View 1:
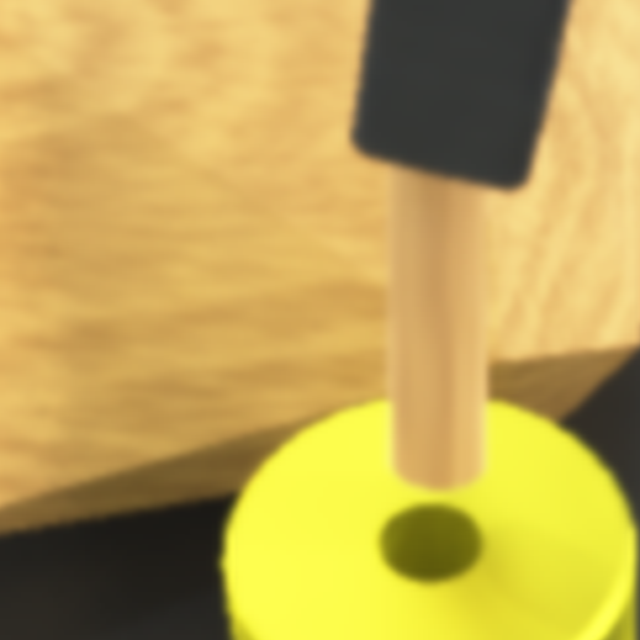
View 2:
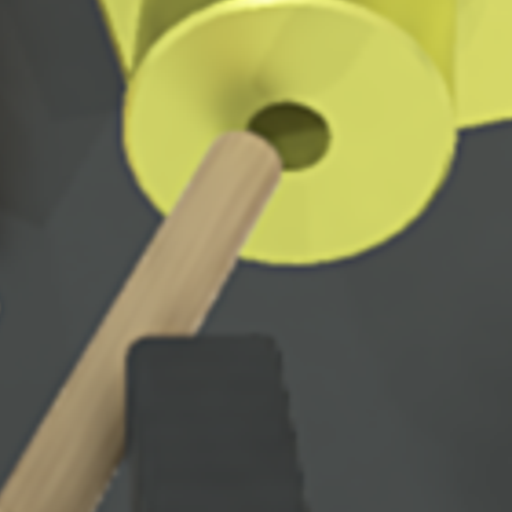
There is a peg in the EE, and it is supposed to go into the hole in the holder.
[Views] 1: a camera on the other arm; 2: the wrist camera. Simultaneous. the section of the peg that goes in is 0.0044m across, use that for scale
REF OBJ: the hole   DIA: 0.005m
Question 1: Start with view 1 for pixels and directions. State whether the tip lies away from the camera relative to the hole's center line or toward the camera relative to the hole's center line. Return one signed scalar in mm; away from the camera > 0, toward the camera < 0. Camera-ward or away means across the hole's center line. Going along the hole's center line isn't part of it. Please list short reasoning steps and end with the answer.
View 1: tip at x=438, y=465, hole at x=430, y=542
View 2: tip at x=245, y=164, hole at x=288, y=137
Let g be the gap along the axis, d the offset away from view 1's camera, and s the offset to the right in view 1
s ≈ 0.6 mm
In view 1 it looks 3.5 mm out along the axis: 0.65 g + 0.76 d = 3.5
In view 2 it looks -2.3 mm across the axis (right is positive): -0.96 d - 0.26 s = -2.3
Solving: g = 2.8 mm, d = 2.2 mm
Answer: 2.2

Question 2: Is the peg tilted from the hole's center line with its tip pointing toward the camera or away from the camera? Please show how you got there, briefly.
Tip at x=438, y=465
10 mm back along its center line: x=438, y=274
If it were straight, that would be at x=429, y=313
The difference has a component of 45.7 px away from the camera
At about 16.47 px/mm, that's 45.7 / 16.47 = 2.8 mm
Its back end leans asin(2.8 / 10) = 16° that way, so its tip points toward the camera
Answer: Toward

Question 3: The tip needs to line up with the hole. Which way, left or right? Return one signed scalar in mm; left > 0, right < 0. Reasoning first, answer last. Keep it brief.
Tip at x=438, y=465, hole at x=430, y=542
Gap along the axis ≈ 2.8 mm
Pushed straight in, it lands at x=440, y=505
Its miss has a component of 12.5 px right
Scale that way ≈ 21.66 px/mm
Offset = 12.5 / 21.66 = 0.6 mm
Answer: 0.6

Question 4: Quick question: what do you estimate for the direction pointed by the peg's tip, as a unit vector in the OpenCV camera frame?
[-0.04, 0.80, 0.60]

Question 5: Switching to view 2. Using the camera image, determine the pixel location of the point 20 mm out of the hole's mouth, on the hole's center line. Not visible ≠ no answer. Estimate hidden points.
x=270, y=365

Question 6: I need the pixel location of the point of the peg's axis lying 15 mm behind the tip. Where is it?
x=149, y=326

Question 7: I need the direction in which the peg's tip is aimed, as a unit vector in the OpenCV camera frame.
[0.36, -0.67, 0.65]

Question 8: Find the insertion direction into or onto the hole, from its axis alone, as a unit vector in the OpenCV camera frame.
[0.08, -0.70, 0.71]

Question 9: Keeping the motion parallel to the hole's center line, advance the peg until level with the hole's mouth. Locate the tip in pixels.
x=247, y=134

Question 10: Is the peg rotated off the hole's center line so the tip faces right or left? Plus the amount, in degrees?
16° right

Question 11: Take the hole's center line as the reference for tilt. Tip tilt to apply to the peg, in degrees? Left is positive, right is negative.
+16°
